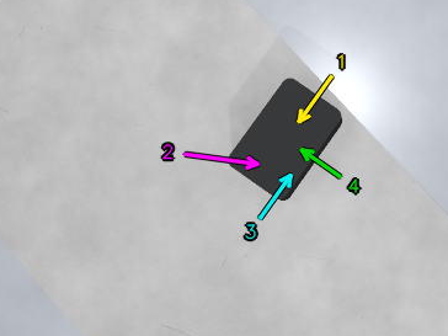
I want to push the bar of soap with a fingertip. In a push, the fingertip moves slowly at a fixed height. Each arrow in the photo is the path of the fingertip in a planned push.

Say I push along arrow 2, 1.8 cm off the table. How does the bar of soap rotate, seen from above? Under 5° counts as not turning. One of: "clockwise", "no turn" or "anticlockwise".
anticlockwise

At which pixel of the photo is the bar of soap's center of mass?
(286, 139)

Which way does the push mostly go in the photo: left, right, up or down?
right

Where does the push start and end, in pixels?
From (185, 154) to (257, 164)
